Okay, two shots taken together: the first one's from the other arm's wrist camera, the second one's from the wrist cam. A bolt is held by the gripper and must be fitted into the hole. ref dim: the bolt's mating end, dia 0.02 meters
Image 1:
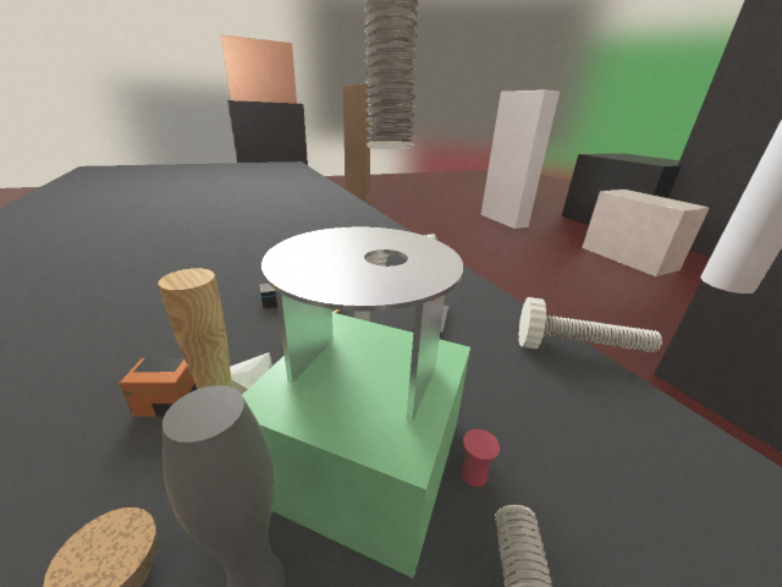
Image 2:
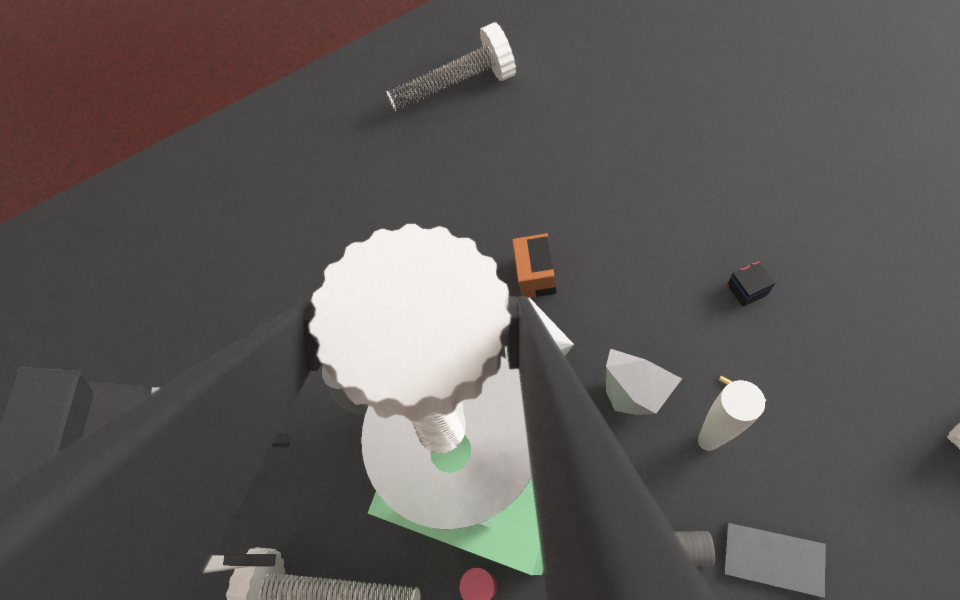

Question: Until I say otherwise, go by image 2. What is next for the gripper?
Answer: Tilt the bolt's back end 9 deg left and 2 deg toward the bottom of the picture, pivoting on its tip. Move the bolt 6.1 mm left. Then guide it straight in.

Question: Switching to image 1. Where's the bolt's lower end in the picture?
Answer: (390, 147)

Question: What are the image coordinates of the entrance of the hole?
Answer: (386, 257)

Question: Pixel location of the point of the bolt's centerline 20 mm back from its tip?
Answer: (390, 92)

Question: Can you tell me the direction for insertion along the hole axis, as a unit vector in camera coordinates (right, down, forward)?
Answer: [-0.04, 0.88, 0.47]

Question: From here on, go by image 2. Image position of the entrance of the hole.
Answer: (450, 450)

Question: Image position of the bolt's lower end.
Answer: (441, 429)

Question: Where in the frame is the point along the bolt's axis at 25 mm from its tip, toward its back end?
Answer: (436, 412)

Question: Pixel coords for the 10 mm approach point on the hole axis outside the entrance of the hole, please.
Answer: (445, 446)

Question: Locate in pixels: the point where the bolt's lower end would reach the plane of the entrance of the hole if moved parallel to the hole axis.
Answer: (463, 450)

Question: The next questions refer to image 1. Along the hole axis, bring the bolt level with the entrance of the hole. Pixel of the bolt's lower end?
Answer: (386, 252)

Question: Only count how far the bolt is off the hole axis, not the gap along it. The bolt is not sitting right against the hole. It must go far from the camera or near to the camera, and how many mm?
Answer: Near to the camera, by 6.1 mm.

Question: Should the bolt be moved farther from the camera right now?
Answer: No

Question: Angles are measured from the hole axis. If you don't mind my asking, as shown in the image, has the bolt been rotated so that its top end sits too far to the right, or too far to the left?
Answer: Its top end sits 2° too far to the left.

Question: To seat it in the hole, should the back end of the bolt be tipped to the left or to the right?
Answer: right
